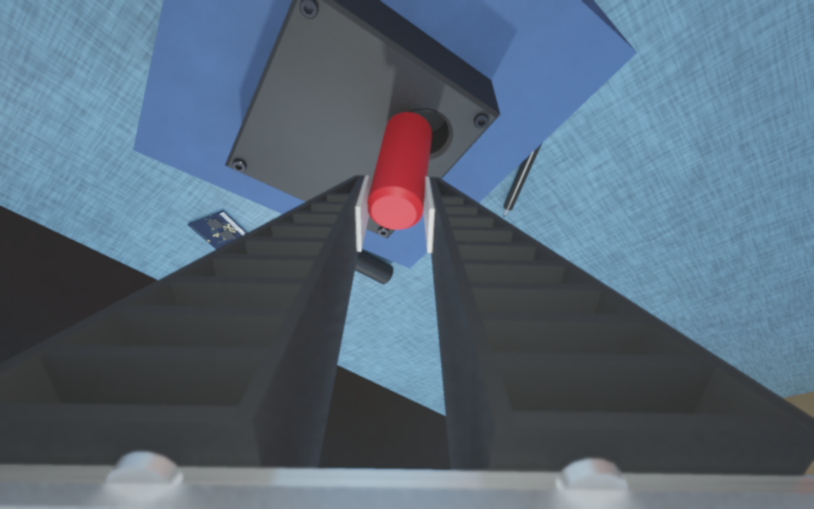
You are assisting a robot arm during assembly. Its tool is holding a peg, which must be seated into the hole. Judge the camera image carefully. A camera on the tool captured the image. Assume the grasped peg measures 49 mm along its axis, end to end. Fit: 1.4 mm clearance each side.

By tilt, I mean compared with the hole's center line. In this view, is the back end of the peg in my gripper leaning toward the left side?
Yes
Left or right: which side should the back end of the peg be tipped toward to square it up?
Right
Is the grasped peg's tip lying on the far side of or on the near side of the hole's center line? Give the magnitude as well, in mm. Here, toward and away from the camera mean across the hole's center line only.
near side, 4 mm
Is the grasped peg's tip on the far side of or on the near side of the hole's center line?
near side
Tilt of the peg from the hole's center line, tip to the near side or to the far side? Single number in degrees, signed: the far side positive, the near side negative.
1
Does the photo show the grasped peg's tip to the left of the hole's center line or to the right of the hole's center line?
left
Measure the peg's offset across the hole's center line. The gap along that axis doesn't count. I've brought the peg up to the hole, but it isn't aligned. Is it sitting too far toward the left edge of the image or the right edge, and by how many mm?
The left edge, 6 mm
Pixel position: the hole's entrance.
(423, 135)
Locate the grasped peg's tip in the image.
(408, 131)
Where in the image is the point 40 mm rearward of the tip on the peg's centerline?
(396, 196)
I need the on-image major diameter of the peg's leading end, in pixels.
36 px
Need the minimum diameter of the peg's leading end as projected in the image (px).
32 px
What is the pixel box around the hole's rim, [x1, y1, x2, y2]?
[397, 112, 449, 157]
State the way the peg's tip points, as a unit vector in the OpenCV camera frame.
[0.10, -0.74, 0.67]
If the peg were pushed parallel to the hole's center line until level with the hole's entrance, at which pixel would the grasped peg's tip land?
(408, 128)
